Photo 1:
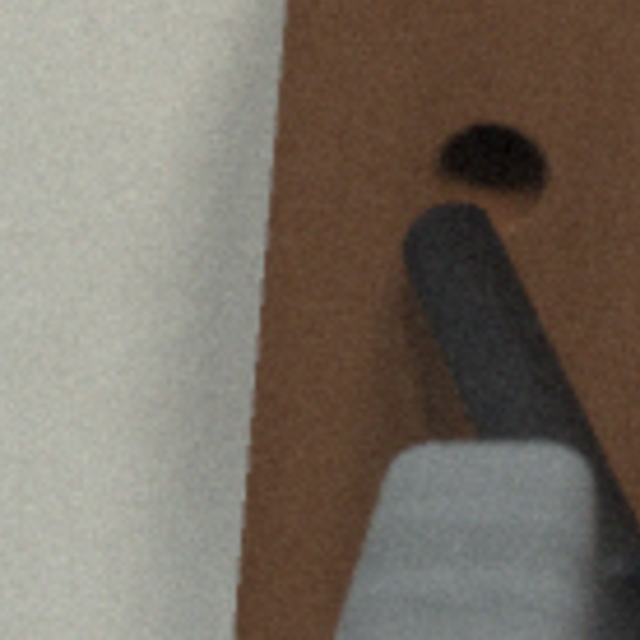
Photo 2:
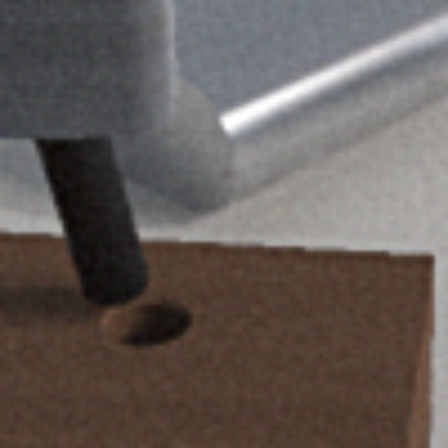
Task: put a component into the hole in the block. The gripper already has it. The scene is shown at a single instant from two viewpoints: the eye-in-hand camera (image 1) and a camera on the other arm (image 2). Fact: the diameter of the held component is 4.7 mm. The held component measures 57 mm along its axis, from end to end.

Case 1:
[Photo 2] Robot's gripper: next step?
Tilt the component's rear end 8 degrees right and 20 degrees away from the camera, pivoting on its leading end. Move the component 1.9 mm right and 2.3 mm toward the camera. Then guide it straight in.

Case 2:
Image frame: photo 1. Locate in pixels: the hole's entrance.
(490,179)

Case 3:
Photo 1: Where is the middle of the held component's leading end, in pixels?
(445,236)

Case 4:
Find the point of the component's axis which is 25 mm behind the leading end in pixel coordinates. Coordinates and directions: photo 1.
(612,604)

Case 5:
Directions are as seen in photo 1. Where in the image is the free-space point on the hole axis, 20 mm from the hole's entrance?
(451,421)

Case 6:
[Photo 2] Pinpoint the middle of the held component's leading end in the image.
(116,284)

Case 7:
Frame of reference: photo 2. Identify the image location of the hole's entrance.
(146,321)

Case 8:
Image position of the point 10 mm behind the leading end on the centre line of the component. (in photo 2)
(89,193)

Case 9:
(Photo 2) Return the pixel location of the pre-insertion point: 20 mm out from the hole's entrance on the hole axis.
(135,61)

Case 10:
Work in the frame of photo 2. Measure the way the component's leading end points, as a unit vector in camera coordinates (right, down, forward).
[0.03, 0.67, 0.75]

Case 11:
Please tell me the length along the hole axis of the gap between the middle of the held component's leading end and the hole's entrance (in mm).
1.7 mm

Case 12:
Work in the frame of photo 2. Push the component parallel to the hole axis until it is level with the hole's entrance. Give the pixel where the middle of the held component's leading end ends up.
(117,305)

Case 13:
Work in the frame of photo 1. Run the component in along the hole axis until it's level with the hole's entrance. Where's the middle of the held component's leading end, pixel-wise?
(448,218)
